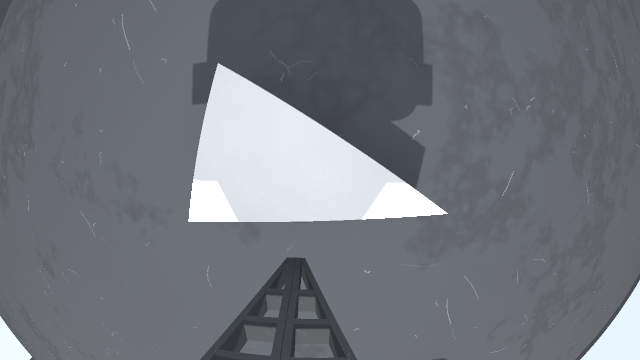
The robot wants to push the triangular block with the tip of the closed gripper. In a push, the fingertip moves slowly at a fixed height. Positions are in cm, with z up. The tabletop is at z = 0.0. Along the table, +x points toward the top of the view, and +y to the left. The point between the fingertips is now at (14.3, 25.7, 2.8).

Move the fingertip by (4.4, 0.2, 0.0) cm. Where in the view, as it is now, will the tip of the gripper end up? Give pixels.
(288, 177)

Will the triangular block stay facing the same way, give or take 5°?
Yes

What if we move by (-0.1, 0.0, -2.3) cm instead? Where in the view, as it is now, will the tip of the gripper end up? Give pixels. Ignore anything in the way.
(299, 245)

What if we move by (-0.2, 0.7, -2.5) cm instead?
(288, 244)

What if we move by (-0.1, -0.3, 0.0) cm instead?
(302, 266)

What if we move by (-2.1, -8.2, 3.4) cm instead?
(469, 326)

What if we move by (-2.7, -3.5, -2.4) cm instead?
(357, 280)
